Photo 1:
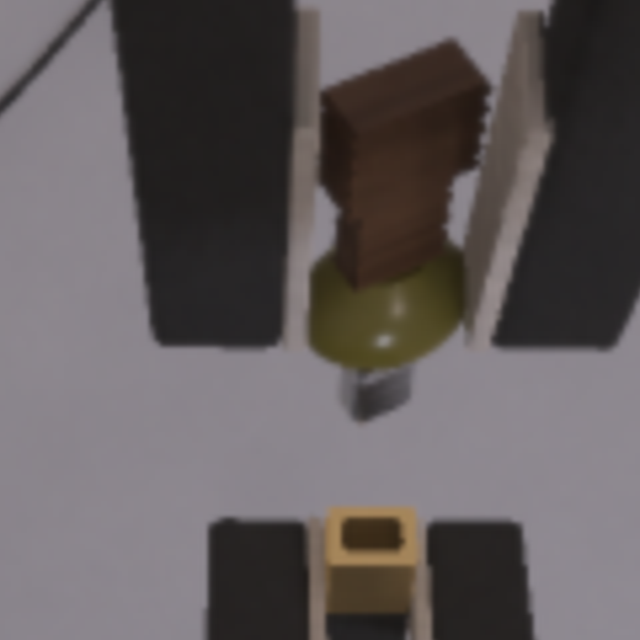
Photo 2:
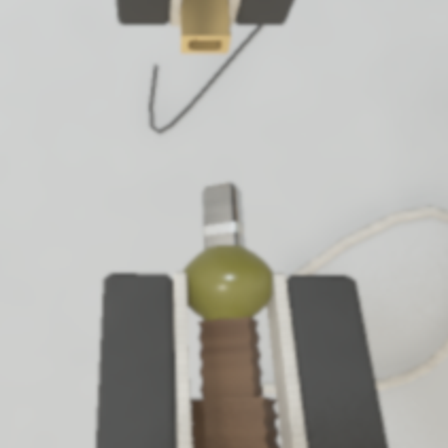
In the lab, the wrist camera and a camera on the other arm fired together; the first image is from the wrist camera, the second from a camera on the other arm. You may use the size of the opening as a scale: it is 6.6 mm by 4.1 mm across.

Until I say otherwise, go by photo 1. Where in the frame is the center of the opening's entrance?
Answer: (372, 535)
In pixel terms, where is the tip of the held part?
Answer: (374, 400)
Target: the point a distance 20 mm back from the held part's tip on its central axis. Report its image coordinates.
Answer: (388, 266)
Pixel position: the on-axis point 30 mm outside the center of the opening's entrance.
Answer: (390, 376)
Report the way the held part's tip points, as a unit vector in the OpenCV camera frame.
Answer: [-0.01, 0.56, 0.83]
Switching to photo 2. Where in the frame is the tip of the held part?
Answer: (221, 187)
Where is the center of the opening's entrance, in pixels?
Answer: (205, 45)
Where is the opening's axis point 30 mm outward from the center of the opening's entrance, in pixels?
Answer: (211, 196)
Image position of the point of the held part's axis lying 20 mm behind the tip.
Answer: (227, 312)
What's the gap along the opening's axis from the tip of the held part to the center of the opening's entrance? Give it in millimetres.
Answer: 29.0 mm
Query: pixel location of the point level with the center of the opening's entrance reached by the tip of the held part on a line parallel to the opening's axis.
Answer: (213, 39)
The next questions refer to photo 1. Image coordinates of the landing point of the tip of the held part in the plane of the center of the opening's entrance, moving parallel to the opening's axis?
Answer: (358, 552)
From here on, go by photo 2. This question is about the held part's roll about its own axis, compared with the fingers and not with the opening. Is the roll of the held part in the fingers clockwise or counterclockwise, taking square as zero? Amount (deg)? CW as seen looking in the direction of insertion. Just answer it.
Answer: 28.2 deg counterclockwise
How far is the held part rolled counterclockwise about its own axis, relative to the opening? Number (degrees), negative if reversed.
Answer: 28.2
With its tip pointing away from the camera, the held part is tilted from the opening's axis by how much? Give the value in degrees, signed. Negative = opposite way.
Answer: -0.4
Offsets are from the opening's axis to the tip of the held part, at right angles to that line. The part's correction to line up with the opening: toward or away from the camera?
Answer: Away
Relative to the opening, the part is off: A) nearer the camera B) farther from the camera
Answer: A
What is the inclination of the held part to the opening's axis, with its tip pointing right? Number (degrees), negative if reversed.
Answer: 0.0
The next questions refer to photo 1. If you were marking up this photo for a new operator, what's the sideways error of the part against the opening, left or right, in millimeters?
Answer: Left, 1.2 mm
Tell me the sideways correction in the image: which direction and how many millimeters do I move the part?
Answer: Right, 1.2 mm
